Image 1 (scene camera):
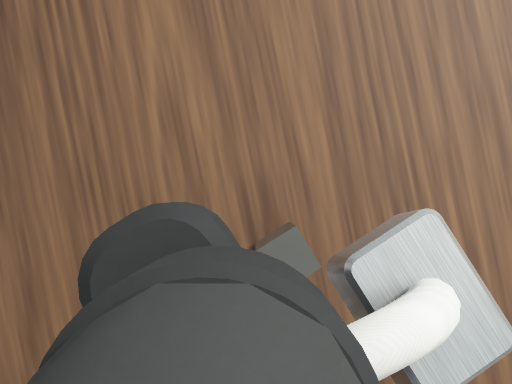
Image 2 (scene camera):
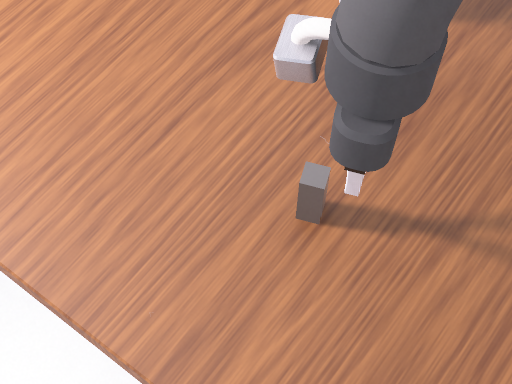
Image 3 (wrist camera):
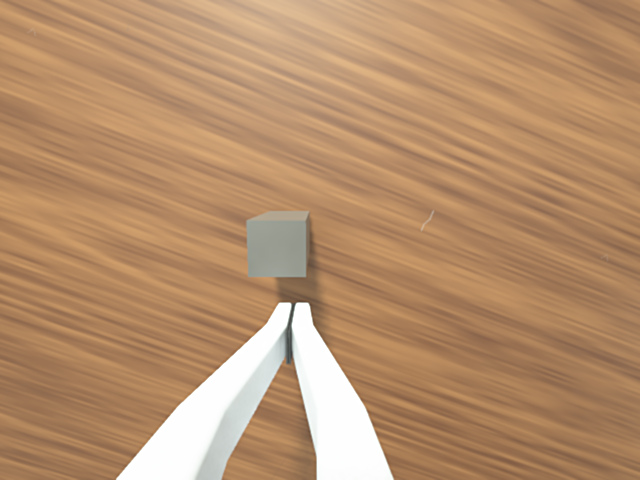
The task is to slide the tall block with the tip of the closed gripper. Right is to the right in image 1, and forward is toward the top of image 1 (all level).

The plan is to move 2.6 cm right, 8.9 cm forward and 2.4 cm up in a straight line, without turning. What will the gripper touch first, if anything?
The tall block
